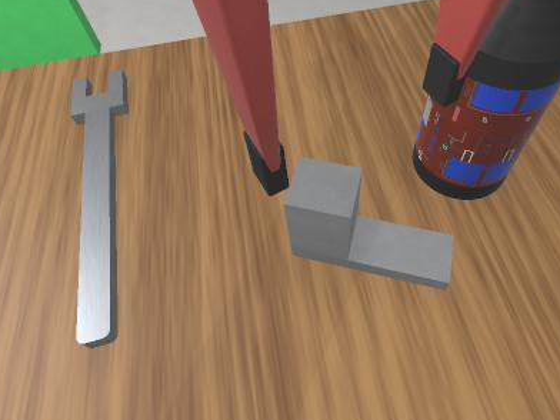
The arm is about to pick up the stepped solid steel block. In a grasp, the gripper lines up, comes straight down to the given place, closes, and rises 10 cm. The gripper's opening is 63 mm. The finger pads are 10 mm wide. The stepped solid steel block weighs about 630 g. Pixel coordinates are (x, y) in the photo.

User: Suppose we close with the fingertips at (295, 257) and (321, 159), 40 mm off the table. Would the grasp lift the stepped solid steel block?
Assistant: Yes.
